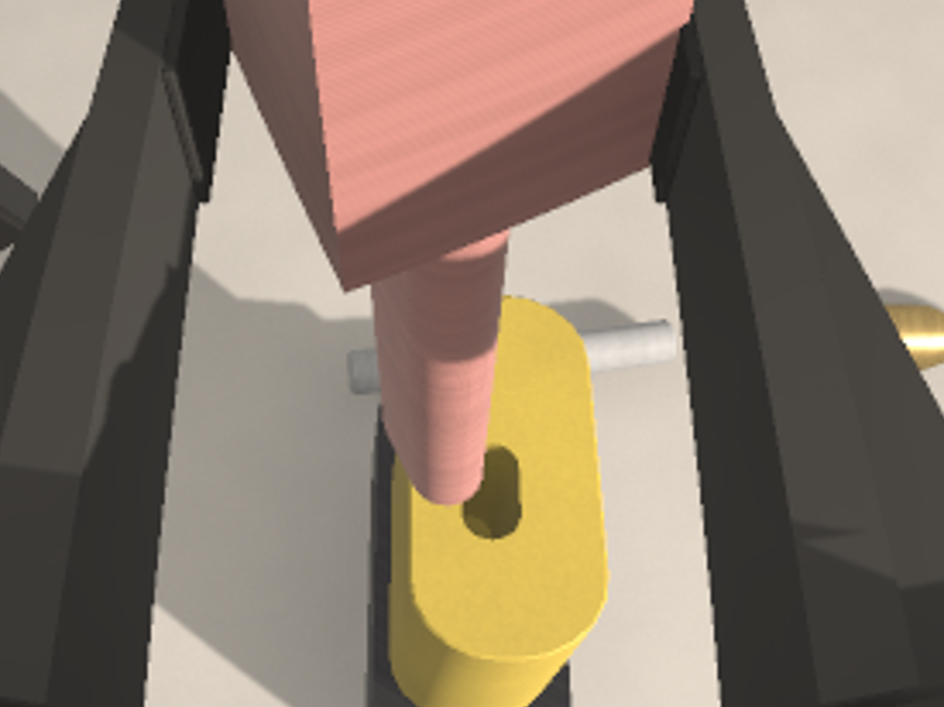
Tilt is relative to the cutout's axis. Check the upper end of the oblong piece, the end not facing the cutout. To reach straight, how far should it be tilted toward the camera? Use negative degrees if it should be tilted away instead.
-6°
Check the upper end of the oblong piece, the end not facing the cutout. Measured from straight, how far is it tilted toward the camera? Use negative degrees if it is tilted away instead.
6°
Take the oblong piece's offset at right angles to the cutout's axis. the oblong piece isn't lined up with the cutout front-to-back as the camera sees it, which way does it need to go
back, away from the camera
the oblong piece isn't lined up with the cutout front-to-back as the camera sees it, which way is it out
forward, toward the camera
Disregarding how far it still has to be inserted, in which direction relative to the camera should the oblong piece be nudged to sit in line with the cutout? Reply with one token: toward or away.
away
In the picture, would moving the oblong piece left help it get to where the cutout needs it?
No
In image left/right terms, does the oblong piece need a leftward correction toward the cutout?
No
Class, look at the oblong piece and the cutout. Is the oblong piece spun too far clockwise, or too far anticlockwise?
anticlockwise
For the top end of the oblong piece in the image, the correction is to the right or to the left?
right
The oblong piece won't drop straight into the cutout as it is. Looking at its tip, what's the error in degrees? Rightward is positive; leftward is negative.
+3°
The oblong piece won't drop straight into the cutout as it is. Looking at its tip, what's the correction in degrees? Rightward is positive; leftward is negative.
-3°
